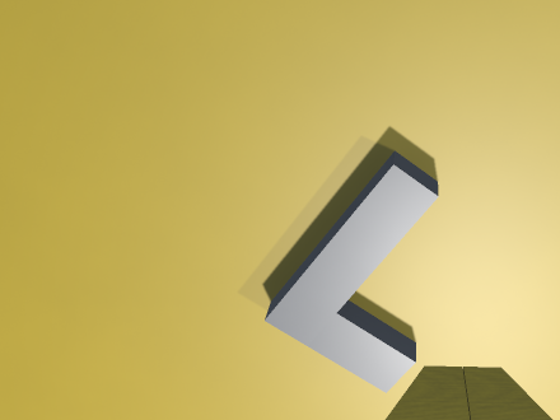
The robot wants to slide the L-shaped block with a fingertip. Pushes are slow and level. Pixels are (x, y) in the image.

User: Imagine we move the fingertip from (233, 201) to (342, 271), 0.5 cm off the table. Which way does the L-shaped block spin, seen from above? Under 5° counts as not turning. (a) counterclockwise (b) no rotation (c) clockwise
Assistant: b

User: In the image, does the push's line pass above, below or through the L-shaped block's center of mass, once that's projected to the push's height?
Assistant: Through it

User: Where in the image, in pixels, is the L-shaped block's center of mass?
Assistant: (353, 283)

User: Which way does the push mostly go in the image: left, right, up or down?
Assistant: right
